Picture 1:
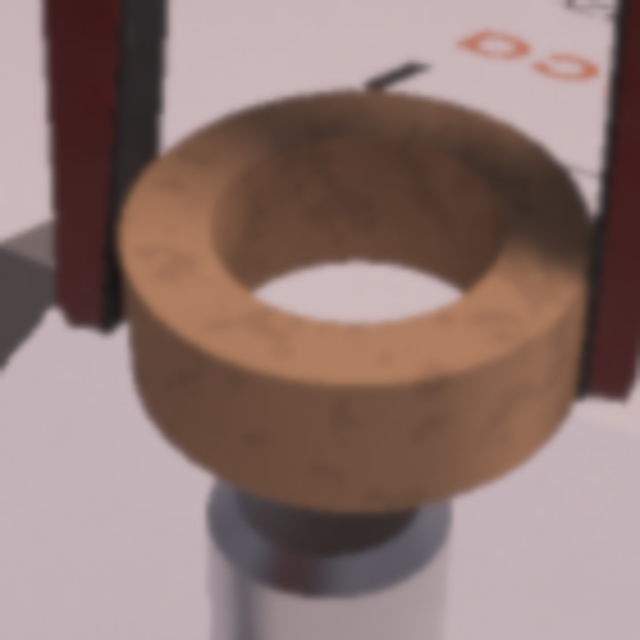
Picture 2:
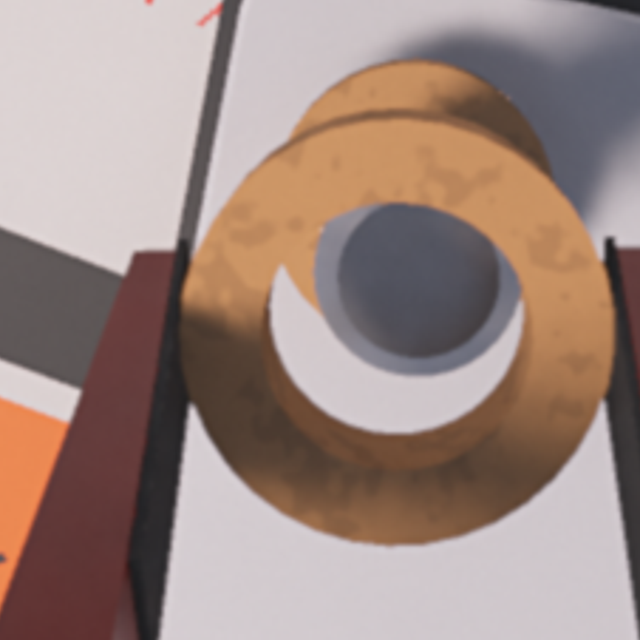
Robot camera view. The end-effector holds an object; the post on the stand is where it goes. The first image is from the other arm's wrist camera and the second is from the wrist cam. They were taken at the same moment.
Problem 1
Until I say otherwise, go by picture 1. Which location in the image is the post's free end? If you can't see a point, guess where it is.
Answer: (329, 488)
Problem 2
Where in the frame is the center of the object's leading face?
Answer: (357, 353)
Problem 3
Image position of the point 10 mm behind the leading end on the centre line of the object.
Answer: (357, 230)
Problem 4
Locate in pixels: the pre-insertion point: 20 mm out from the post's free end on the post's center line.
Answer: (329, 256)
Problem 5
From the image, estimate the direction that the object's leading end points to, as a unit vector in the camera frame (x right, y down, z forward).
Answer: [0.17, 0.77, 0.62]
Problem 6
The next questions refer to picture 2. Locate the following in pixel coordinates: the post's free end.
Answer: (418, 278)
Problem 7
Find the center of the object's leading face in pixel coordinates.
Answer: (397, 309)
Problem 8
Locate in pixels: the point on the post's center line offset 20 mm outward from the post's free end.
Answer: (422, 326)
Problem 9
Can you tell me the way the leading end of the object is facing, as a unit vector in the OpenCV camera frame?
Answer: [-0.01, -0.19, 0.98]
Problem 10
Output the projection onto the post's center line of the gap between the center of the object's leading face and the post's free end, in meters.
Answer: 0.0121 m
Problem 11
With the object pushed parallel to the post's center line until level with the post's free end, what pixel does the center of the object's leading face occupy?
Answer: (396, 282)
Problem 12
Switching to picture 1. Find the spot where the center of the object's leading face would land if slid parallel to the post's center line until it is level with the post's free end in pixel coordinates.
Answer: (355, 488)
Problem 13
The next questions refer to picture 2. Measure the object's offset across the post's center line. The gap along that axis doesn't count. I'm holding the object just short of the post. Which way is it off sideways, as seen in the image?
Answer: Left.
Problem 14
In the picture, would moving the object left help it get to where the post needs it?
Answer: No
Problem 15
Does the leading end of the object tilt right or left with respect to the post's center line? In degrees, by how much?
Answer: 0°
